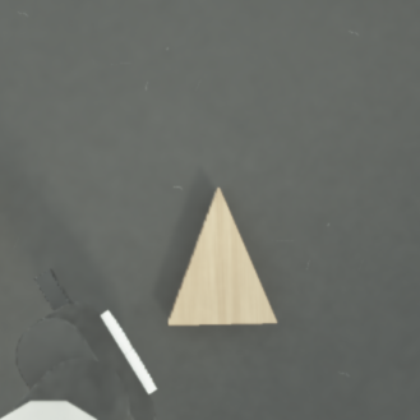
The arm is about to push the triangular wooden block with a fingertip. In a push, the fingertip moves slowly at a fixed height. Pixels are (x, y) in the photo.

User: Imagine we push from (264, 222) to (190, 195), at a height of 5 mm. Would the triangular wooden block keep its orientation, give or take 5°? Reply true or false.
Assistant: false
